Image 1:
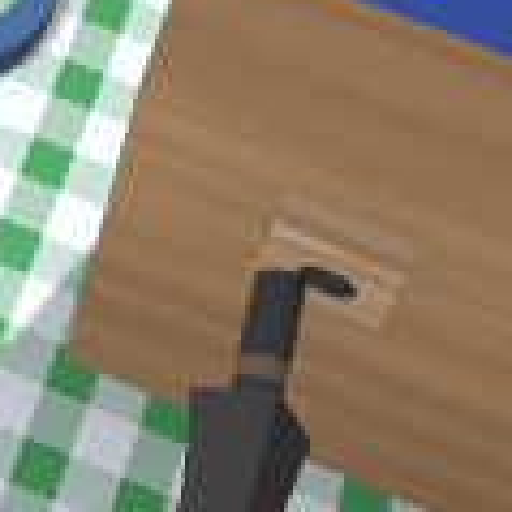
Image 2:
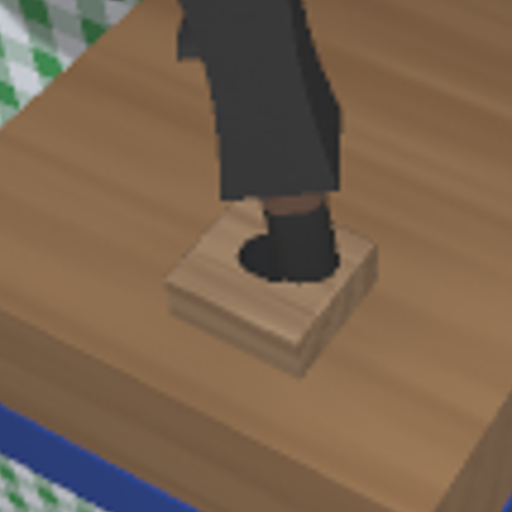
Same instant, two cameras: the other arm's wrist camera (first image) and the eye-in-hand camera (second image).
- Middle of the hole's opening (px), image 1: (326, 282)
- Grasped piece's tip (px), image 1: (281, 279)
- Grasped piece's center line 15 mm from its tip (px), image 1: (253, 405)
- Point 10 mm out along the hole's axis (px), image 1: (302, 364)
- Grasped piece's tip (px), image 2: (309, 265)
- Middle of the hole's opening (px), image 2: (271, 257)
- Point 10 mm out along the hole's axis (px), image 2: (262, 190)
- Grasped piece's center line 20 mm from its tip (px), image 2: (275, 124)
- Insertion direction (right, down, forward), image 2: [-0.05, 0.74, 0.67]
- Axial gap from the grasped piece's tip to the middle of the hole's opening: 1.9 mm
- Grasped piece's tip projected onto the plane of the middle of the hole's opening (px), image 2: (310, 277)
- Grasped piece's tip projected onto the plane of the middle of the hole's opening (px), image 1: (286, 264)
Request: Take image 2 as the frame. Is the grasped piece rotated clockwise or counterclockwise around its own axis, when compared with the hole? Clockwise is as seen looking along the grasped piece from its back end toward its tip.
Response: Counterclockwise
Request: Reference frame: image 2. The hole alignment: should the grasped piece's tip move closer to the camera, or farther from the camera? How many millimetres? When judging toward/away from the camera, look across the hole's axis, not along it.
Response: 3.2 mm farther
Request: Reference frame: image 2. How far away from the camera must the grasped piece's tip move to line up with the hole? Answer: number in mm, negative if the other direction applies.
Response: 3.2
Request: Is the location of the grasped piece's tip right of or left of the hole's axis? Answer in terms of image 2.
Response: Right
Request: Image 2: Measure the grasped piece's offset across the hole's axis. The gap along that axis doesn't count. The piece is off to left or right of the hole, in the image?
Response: Right
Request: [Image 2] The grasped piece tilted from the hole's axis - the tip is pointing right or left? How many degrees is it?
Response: 5° right
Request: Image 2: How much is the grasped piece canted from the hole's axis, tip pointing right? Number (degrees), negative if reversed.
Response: 5
